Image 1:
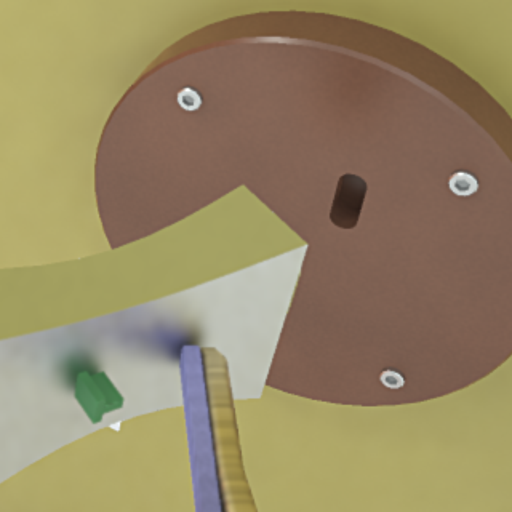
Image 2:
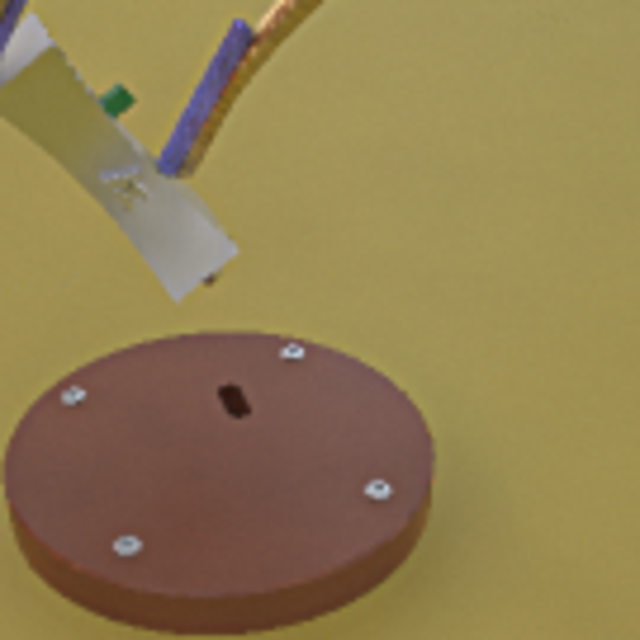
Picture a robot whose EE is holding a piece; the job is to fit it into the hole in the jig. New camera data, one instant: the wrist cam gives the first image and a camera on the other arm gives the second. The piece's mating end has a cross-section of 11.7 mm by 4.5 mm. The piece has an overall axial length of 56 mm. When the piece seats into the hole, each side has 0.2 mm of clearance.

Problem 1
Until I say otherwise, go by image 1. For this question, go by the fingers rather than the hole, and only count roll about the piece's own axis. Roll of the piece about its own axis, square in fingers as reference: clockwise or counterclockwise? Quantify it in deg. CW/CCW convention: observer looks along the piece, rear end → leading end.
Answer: clockwise, 11.7 degrees
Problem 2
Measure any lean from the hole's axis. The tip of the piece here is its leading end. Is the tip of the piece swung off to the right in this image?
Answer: Yes.
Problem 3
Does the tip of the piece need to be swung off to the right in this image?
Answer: No.
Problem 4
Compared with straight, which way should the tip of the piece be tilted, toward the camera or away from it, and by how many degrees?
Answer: Toward the camera, 1.6°
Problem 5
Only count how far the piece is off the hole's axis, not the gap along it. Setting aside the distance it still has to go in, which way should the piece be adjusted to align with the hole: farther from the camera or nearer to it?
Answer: Farther
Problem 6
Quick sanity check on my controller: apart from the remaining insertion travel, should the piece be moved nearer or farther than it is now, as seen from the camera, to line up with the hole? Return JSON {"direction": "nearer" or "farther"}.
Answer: {"direction": "farther"}
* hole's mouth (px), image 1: x=347, y=201
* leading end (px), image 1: x=285, y=282
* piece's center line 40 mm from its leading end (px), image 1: x=50, y=358
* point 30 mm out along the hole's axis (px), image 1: x=295, y=316
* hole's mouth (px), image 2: x=234, y=400
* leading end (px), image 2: x=209, y=269
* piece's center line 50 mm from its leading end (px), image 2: x=33, y=79
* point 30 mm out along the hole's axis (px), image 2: x=230, y=269
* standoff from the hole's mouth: 28.3 mm
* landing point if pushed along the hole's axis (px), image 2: x=214, y=392
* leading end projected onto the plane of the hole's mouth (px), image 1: x=336, y=177
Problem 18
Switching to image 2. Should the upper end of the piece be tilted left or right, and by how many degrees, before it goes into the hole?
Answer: Right, 34.6 degrees
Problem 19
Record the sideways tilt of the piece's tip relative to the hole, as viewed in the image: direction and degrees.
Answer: Right, 34.6°
